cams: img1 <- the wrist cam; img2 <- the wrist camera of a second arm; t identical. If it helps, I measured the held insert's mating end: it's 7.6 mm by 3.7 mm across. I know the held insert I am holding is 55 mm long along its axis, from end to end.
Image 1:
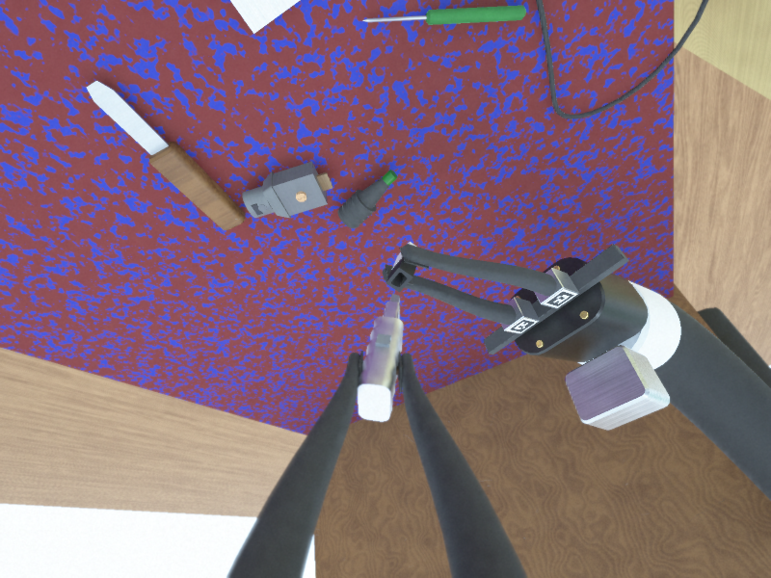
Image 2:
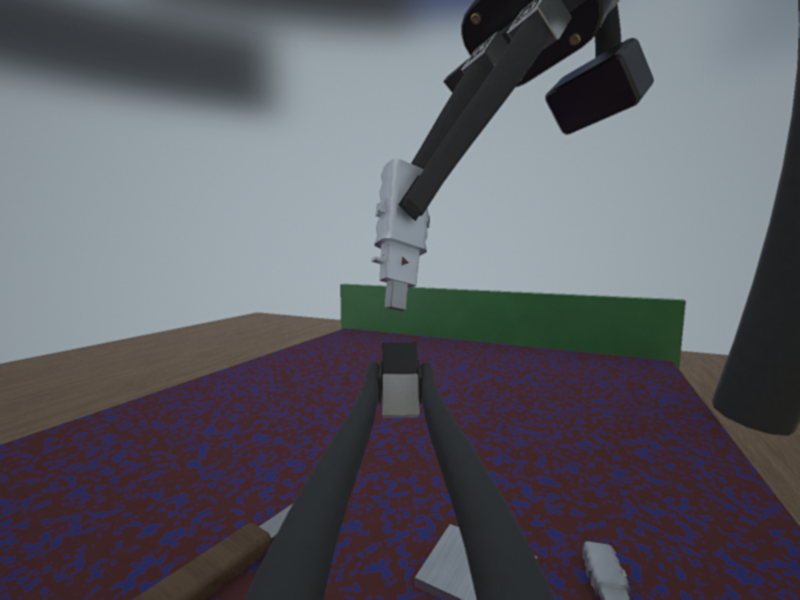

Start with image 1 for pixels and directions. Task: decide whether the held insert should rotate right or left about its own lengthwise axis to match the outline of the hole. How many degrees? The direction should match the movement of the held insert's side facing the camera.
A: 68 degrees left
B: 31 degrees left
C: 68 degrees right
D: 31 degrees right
D

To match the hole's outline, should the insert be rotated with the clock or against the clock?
with
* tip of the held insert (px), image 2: (396, 308)
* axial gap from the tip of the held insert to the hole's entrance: 13 mm

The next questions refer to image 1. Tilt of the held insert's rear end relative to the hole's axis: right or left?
right

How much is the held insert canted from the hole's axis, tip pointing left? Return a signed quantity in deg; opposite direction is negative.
+5
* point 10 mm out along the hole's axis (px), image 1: (394, 293)

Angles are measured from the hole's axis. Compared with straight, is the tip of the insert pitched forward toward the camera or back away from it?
The tip is pitched back away from the camera.

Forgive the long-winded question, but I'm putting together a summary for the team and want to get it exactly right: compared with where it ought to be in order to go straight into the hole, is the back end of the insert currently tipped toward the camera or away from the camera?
Toward

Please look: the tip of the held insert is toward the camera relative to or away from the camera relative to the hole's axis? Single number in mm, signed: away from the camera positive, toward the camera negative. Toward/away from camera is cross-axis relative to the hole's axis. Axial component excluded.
+2

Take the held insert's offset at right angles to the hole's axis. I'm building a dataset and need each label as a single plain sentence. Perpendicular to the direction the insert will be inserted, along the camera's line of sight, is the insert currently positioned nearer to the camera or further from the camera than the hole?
It is positioned further from the camera.
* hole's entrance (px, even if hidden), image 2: (399, 345)
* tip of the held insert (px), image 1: (395, 300)
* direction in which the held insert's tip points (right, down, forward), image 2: [-0.07, 0.96, -0.27]

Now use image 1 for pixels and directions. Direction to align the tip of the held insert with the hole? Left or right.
left

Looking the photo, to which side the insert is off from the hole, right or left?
Right
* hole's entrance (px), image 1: (399, 280)
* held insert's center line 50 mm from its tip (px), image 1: (376, 390)
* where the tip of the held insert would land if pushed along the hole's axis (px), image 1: (401, 284)
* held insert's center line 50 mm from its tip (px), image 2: (405, 183)
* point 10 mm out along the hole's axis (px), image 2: (398, 317)
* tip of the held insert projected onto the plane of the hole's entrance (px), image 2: (396, 343)

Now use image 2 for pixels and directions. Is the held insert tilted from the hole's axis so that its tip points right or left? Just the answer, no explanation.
left

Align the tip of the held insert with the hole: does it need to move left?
no

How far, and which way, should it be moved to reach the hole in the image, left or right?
1 mm right
